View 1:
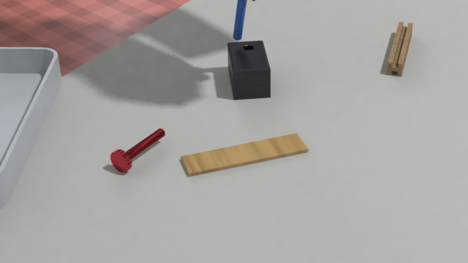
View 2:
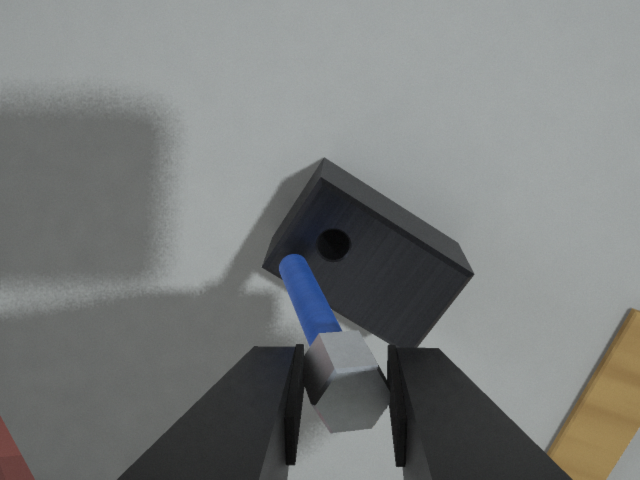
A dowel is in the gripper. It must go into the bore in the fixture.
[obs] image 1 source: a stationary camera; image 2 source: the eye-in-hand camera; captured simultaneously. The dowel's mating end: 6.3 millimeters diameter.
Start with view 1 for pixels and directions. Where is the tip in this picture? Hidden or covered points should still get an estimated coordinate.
(237, 37)
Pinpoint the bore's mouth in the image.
(248, 47)
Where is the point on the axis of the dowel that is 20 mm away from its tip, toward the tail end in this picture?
(240, 16)
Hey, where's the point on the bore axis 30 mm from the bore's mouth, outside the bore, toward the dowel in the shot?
(248, 8)
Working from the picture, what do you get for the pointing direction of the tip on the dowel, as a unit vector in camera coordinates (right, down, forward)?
[-0.10, 0.67, 0.73]
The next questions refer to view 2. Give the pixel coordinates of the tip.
(292, 266)
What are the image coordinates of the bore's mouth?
(333, 245)
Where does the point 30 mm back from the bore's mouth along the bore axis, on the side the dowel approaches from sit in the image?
(330, 300)
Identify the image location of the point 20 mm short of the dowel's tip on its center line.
(312, 308)
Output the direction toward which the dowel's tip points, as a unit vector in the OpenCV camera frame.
[-0.23, -0.36, 0.90]
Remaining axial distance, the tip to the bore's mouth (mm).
5.2 mm
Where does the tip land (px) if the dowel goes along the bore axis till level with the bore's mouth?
(294, 257)
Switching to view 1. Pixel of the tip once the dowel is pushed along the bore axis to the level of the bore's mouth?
(237, 44)
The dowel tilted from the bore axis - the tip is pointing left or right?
Left
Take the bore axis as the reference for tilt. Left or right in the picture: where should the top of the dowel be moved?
Left
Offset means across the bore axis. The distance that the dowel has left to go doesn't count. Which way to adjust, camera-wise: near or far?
Near.
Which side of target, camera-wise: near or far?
Far.
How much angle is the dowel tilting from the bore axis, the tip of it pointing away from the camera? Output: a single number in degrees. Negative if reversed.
14
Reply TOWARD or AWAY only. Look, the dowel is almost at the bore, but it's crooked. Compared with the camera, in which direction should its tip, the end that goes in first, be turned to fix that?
TOWARD
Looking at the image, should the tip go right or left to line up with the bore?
Right
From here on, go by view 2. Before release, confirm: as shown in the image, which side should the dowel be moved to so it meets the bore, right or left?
Right
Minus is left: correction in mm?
8.3 mm
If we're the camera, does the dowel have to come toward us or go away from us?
toward us
